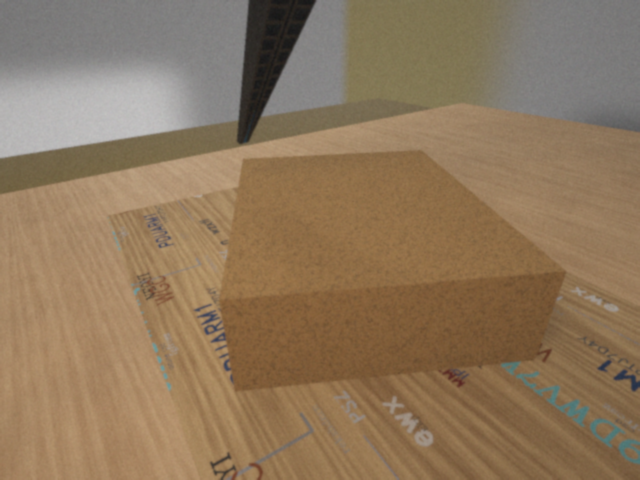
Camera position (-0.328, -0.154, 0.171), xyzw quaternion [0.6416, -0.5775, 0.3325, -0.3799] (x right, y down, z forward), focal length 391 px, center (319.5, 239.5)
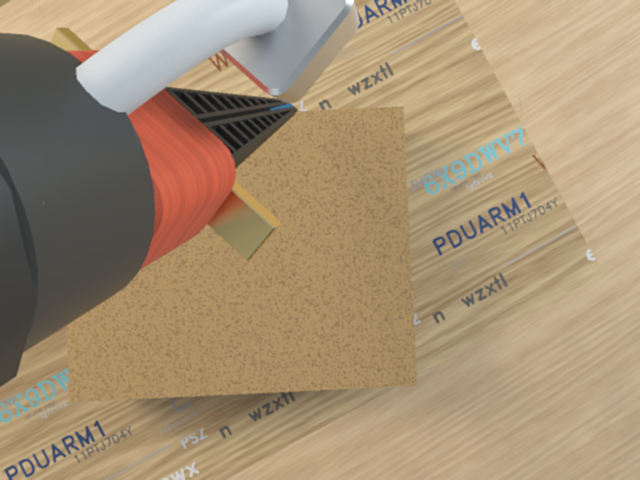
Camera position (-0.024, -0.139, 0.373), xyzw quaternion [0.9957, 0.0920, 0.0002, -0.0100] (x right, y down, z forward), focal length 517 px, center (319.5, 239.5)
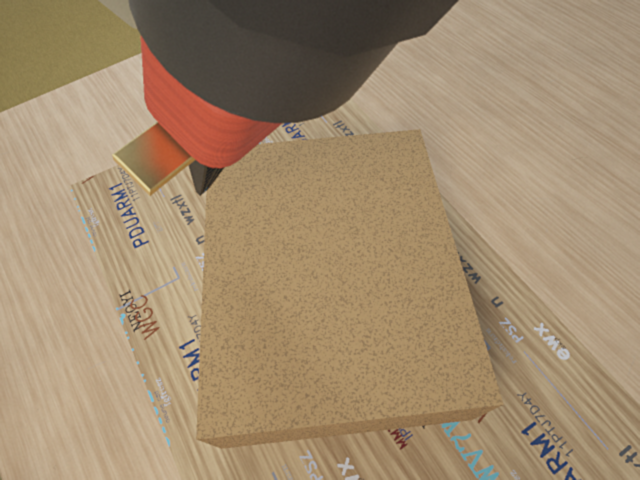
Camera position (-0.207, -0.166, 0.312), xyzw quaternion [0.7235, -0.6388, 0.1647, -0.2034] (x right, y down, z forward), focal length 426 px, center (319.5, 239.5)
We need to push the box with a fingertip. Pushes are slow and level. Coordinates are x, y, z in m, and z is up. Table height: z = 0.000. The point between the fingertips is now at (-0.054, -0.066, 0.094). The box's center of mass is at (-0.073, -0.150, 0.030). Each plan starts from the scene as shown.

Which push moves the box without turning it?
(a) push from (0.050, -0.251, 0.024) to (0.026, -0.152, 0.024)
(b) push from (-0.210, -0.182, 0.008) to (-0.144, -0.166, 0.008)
(b)

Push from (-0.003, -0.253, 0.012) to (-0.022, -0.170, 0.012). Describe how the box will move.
It slides, and turns counterclockwise by about 15° (seen from above).

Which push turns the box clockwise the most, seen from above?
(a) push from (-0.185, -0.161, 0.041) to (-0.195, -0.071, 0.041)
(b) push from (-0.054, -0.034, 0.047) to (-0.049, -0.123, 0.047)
(b)
